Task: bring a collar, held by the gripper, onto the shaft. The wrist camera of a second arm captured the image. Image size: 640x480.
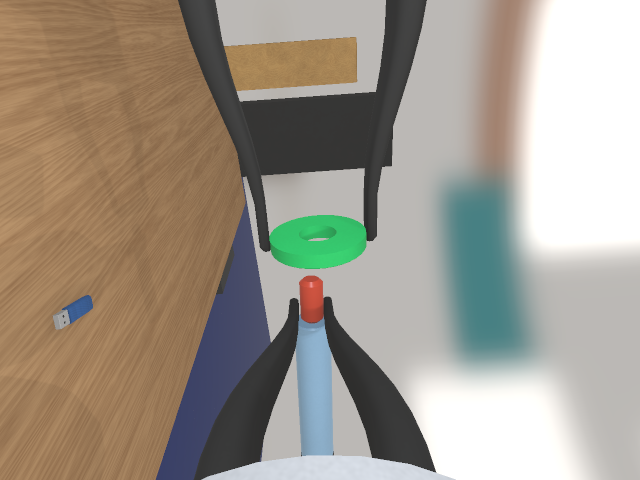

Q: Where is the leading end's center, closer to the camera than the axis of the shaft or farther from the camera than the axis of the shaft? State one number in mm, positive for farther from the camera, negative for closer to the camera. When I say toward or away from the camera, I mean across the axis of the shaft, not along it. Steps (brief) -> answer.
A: Leading end at (318, 245), shaft at (310, 278)
Gap along the axis ≈ 13.9 mm
Pushed straight on, it lands at (319, 279)
Its miss has a component of 1.5 px closer to the camera
Scale that way ≈ 1.09 px/mm
Offset = 1.5 / 1.09 = 1.4 mm
Answer: -1.4
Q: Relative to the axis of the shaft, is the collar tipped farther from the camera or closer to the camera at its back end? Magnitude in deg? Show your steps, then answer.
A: If it were straight, the collar would be seen about 70° from end-on
It's seen about 64° from end-on
Its back end leans 70 - 64 = 6° closer to the camera, so its leading end points farther from the camera
Answer: 6° closer
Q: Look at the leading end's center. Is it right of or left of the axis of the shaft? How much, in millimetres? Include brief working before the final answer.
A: Leading end at (318, 245), shaft at (310, 278)
Gap along the axis ≈ 13.9 mm
Pushed straight on, it lands at (319, 279)
Its miss has a component of 8.7 px right
Scale that way ≈ 2.59 px/mm
Offset = 8.7 / 2.59 = 3.4 mm
Answer: 3.4 mm right
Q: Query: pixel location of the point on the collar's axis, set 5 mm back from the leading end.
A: (317, 233)
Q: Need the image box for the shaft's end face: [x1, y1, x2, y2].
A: [302, 275, 318, 282]
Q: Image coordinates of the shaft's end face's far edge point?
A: (310, 275)
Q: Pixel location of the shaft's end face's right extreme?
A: (318, 278)
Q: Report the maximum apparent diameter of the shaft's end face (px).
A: 16
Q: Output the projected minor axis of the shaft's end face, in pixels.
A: 7
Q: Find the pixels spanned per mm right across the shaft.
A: 2.6
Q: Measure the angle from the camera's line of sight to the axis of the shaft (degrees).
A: 65
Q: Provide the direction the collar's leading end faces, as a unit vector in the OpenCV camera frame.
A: [0.07, 0.90, 0.43]
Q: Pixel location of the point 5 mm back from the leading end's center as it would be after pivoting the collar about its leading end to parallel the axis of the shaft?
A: (318, 233)
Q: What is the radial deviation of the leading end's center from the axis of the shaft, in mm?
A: 3.6
